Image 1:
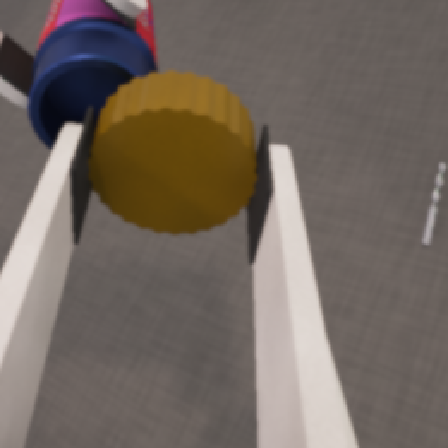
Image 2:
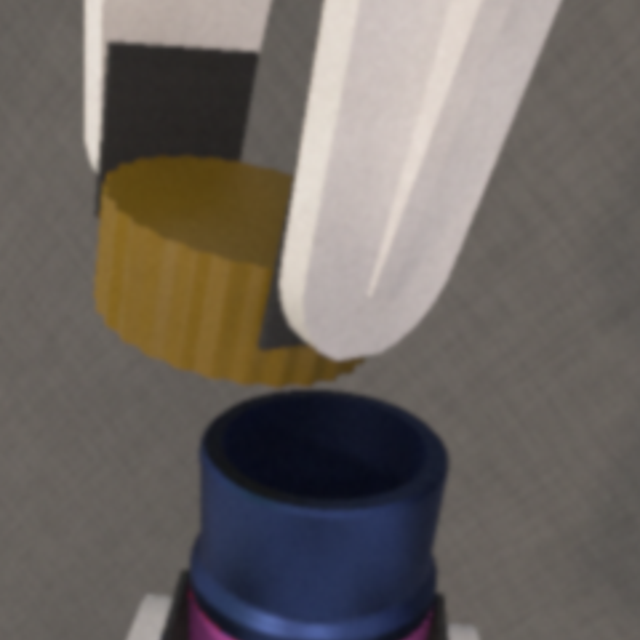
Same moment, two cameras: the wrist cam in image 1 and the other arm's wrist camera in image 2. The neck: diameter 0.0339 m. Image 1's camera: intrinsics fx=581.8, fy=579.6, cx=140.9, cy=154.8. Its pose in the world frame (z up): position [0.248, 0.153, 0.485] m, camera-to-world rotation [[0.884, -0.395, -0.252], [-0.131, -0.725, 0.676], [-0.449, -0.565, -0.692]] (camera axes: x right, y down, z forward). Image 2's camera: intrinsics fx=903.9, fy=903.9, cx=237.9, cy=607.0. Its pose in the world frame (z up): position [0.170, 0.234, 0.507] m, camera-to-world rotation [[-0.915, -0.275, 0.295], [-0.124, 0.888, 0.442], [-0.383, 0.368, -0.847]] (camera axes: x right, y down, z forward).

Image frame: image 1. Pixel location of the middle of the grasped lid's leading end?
(175, 137)
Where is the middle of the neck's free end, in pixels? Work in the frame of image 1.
(91, 113)
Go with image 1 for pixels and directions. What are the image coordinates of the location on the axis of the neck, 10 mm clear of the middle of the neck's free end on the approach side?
(89, 133)
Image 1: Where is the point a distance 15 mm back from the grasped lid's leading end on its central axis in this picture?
(171, 177)
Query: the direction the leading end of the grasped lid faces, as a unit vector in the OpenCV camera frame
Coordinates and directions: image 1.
[0.11, -0.64, 0.76]
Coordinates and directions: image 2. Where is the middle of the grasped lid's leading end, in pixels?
(233, 316)
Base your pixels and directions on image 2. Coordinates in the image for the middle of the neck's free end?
(324, 443)
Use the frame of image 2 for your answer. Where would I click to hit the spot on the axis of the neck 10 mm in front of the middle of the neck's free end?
(330, 374)
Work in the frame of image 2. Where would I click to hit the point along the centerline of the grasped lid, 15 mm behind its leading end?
(254, 209)
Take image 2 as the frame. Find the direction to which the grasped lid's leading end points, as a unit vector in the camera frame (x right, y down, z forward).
[-0.18, 0.73, 0.65]
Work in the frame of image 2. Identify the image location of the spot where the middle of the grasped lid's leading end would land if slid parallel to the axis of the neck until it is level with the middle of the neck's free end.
(232, 382)
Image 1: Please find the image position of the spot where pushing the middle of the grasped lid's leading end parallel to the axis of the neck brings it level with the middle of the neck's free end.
(172, 117)
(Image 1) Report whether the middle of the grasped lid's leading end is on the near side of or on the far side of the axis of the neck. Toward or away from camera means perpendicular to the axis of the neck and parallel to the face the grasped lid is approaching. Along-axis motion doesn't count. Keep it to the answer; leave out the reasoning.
Far side
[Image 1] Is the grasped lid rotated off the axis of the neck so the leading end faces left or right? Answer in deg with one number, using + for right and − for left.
7.1
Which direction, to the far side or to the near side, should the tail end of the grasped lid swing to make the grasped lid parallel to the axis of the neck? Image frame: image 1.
Near side
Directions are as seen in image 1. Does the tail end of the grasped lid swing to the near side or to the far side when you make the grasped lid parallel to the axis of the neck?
Near side
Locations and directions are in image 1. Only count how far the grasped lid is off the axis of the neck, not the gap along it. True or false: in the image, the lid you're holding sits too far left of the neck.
False
